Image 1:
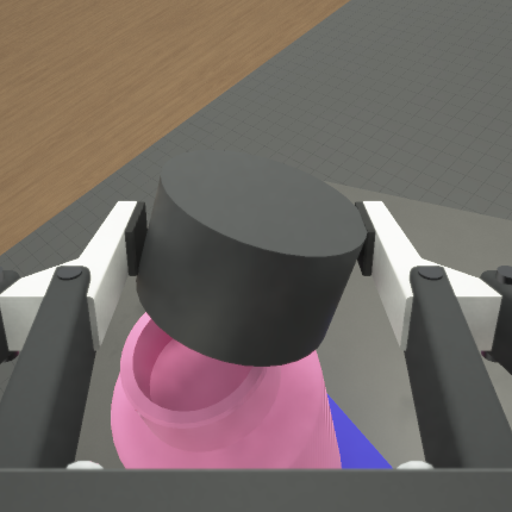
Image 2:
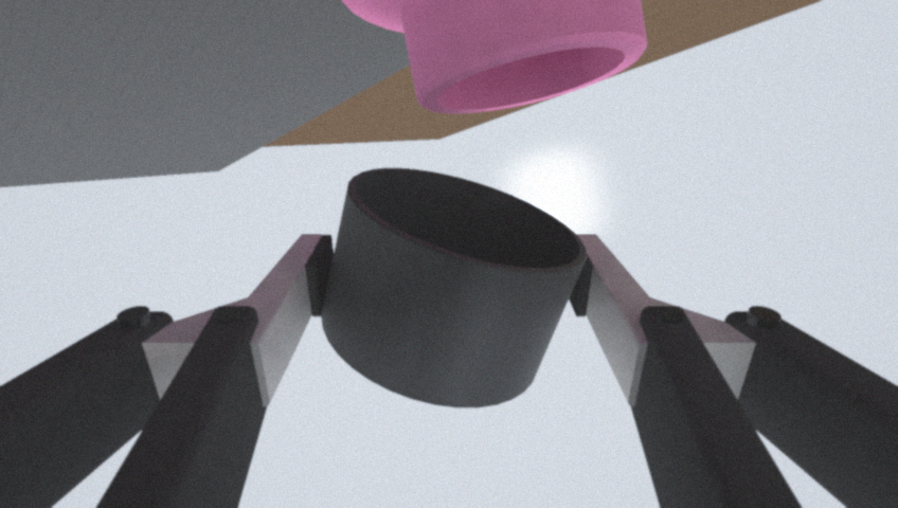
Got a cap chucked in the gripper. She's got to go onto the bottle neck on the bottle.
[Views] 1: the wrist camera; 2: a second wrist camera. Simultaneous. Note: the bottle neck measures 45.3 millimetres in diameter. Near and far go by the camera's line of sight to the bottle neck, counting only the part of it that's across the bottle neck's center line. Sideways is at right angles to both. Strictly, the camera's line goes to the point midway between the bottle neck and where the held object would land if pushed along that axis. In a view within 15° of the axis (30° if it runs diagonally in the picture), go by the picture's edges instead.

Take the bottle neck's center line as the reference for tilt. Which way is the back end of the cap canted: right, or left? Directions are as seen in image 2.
It's canted left.
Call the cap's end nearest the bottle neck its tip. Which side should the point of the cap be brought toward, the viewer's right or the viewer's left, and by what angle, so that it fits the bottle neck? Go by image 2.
The viewer's left, 28°
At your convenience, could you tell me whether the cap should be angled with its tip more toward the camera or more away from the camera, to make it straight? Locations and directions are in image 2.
Away
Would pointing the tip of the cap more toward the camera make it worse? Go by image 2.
Yes
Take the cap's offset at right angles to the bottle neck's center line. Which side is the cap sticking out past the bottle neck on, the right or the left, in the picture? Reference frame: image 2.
left
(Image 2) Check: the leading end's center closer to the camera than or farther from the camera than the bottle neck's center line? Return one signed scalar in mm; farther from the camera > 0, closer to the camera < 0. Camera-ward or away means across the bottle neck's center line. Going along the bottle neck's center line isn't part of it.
-2.1
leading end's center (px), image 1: (233,295)
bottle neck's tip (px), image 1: (194,347)
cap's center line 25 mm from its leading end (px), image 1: (260,211)
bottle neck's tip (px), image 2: (528,83)
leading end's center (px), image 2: (469,211)
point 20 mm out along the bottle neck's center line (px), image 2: (545,181)
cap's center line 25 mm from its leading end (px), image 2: (437,313)
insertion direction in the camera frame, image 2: [-0.19, -0.98, -0.08]
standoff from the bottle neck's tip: 23.0 mm
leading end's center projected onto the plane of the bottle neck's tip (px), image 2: (448,99)
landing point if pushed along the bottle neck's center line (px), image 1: (250,342)
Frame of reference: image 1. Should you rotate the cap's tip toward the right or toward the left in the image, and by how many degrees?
Toward the right, 32°
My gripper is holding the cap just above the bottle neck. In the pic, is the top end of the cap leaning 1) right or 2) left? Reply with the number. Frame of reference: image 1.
1
